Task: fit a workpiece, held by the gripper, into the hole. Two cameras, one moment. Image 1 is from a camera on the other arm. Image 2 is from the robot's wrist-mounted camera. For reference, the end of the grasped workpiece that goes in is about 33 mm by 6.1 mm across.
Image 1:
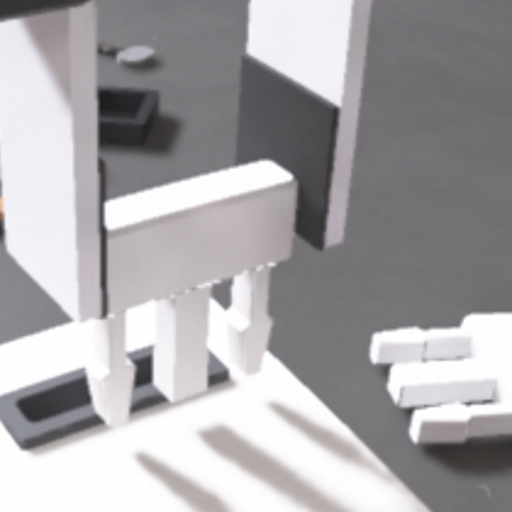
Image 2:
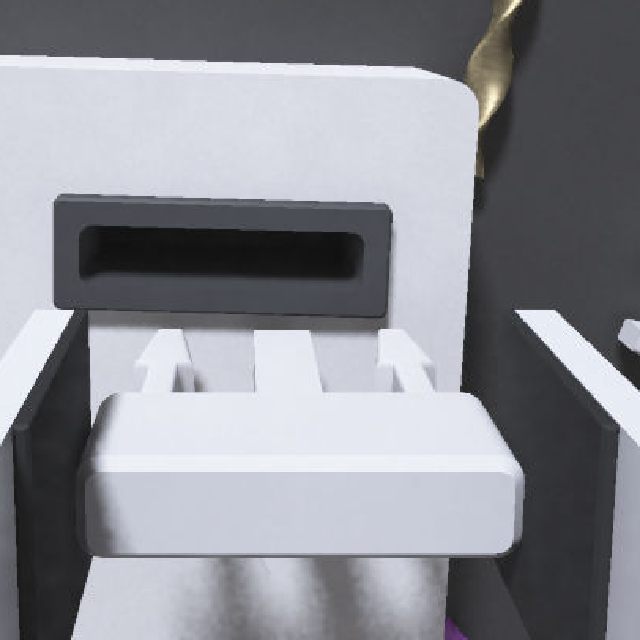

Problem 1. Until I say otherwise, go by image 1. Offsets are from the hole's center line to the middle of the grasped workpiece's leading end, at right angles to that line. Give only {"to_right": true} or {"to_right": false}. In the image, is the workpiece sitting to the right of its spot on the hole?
{"to_right": true}
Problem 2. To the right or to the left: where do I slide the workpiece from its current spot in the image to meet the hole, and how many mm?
To the left, 11.6 mm
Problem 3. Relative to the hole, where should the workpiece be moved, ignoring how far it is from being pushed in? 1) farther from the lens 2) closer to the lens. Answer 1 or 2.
1
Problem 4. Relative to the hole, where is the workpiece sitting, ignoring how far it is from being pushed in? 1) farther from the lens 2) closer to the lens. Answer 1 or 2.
2
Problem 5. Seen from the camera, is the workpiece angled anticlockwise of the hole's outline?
Yes
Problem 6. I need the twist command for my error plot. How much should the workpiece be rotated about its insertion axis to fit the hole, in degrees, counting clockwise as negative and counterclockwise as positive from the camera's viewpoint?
-2°
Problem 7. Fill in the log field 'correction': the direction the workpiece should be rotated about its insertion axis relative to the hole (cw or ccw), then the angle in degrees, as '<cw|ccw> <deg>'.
cw 2
